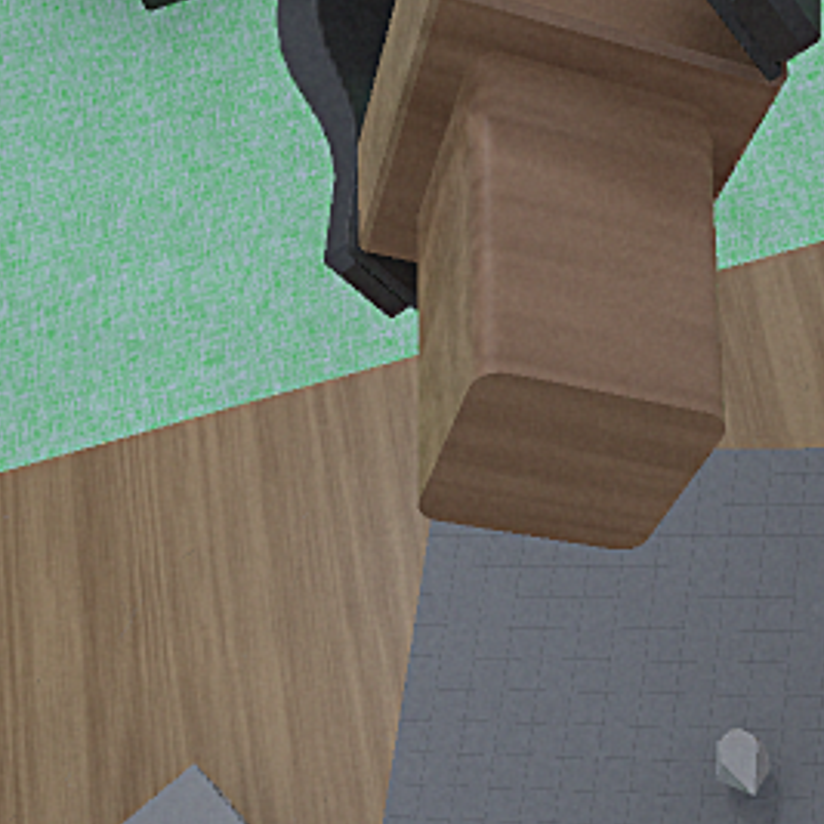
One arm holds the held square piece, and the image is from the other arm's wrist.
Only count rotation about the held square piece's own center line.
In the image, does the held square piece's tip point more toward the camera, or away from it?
Toward

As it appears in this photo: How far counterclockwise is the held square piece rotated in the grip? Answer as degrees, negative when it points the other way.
31

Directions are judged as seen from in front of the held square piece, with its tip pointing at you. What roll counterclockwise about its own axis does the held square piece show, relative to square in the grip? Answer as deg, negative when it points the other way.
31

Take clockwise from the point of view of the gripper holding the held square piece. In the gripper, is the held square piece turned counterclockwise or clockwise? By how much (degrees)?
Clockwise, 31 deg

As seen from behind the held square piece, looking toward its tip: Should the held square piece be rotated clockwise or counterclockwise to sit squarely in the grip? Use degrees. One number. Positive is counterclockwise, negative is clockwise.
31
